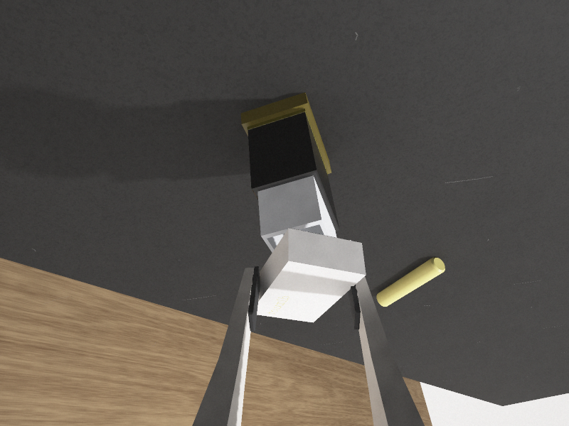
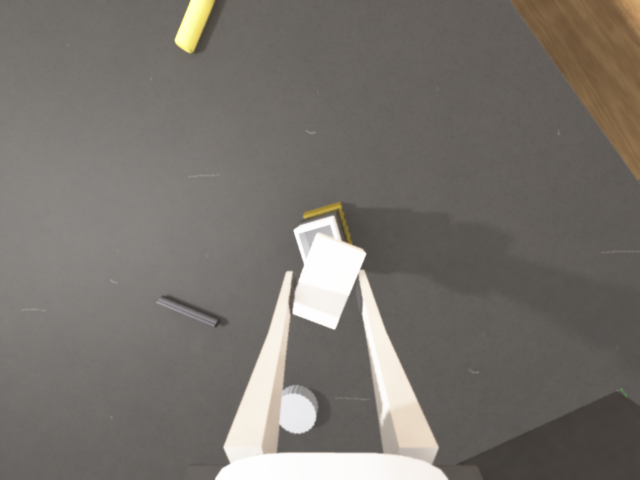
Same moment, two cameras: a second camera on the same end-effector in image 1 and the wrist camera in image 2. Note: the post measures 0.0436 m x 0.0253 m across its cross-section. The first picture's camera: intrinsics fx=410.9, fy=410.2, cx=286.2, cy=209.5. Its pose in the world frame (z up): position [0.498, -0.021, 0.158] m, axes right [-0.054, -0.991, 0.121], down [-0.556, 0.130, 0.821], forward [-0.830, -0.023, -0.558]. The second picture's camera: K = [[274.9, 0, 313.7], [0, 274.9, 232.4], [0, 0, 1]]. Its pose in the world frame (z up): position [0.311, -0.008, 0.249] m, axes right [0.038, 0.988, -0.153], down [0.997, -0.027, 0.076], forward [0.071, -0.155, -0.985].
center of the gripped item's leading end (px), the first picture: (301,265)
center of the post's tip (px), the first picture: (305,254)
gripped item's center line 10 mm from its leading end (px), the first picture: (302,287)
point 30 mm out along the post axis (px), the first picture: (315,319)
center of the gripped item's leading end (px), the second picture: (325,276)
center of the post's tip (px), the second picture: (322,257)
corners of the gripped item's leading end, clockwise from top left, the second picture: (317,232), (362,249), (333,318), (290,302)
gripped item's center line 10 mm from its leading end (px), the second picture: (325,281)
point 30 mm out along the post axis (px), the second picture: (316,270)
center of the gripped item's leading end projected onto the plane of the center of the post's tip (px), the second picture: (327,271)
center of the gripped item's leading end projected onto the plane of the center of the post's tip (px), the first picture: (298,243)
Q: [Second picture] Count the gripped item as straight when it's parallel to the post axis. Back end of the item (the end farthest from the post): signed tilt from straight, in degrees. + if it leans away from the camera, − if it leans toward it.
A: -4°
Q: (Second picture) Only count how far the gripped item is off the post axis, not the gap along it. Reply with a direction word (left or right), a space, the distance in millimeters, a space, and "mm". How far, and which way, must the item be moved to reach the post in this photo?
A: left 6 mm
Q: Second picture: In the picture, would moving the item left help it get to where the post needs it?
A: Yes
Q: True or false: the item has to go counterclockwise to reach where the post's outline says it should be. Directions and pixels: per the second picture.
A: True.
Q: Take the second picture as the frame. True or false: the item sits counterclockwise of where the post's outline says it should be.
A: False.
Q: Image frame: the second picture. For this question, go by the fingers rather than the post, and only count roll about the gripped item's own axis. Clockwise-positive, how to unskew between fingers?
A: -22°
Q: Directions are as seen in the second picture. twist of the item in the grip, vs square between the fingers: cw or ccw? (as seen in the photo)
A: cw
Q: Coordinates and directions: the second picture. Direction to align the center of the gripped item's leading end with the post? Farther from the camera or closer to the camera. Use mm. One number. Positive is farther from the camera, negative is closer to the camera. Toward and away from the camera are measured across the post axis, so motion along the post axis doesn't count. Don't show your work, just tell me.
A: -8
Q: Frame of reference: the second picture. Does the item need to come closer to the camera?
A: Yes.
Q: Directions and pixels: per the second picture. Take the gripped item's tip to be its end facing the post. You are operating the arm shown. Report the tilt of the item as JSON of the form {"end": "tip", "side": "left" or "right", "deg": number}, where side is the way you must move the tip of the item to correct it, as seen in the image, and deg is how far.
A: {"end": "tip", "side": "right", "deg": 5}
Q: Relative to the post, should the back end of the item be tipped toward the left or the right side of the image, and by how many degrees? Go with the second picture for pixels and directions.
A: Toward the left side, 5 degrees
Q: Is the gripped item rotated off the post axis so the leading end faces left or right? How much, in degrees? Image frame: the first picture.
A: 6° right
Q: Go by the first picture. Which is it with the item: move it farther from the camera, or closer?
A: Move it farther from the camera, 10 mm.
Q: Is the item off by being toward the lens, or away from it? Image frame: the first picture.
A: Toward the lens, 10 mm.
